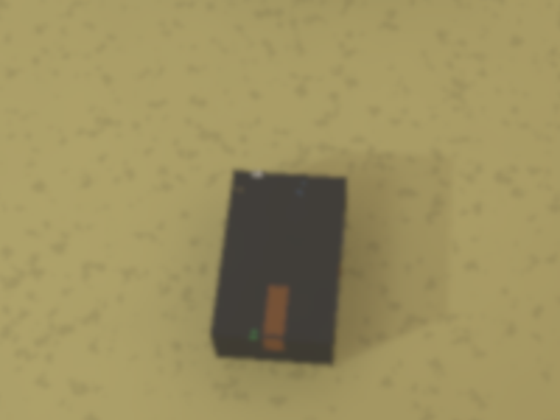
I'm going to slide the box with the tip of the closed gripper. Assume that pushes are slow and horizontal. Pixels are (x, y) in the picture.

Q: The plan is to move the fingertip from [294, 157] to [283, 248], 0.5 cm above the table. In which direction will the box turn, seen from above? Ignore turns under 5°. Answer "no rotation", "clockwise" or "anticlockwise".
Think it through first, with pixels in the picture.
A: In the picture, it goes mostly down.
The center of mass is at [282, 266]. Projected to the push's height, it's at [283, 273].
The push's line passes through the center of mass.
Pushing down, through the center of mass, slides it with almost no turn.
Answer: no rotation
